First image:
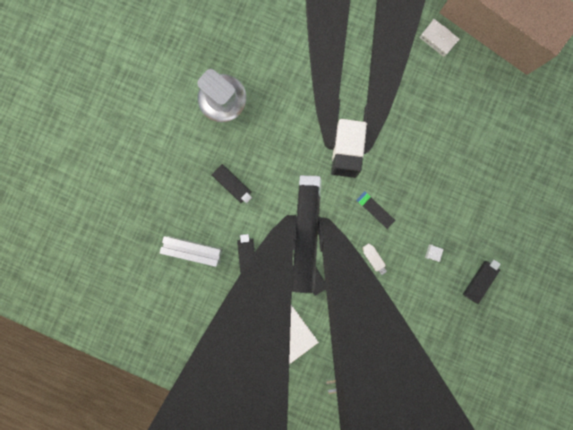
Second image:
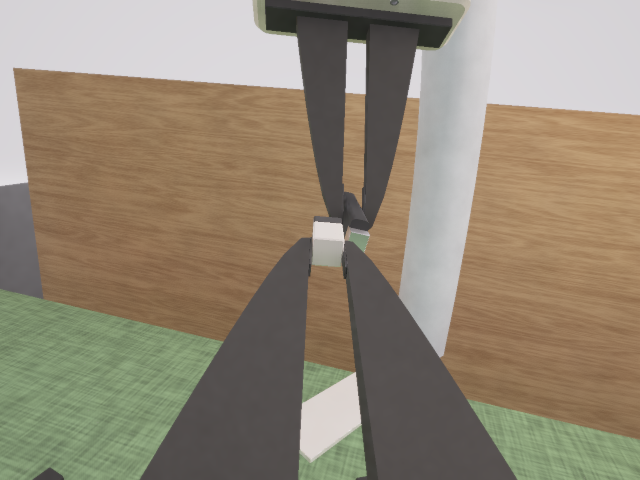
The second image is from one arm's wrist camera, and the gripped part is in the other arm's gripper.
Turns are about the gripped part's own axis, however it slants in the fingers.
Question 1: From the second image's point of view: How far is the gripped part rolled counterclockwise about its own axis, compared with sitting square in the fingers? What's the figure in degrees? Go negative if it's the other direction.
-10
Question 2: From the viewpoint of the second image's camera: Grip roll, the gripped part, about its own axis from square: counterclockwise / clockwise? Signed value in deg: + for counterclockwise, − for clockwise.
-10
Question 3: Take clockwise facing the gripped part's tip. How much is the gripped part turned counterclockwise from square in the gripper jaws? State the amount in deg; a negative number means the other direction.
-10
